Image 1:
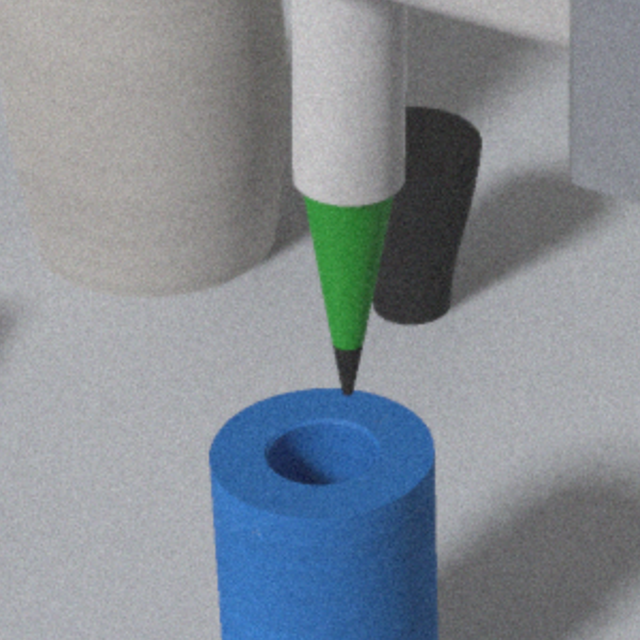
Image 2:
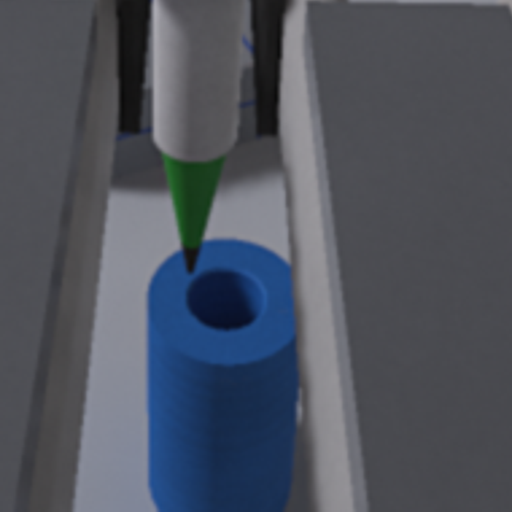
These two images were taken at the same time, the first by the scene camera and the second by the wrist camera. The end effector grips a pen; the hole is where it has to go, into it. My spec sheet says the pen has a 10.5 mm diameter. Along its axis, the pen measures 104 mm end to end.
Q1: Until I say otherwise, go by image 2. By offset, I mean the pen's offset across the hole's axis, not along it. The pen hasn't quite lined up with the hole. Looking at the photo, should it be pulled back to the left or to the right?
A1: It should be pulled back to the right.
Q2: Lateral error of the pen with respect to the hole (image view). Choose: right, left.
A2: Left
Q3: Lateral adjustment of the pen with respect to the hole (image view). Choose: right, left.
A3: Right
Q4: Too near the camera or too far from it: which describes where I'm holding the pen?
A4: Too near the camera.
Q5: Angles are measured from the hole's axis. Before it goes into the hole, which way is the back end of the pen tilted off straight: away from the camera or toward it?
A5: The back end is tilted 2° toward the camera.
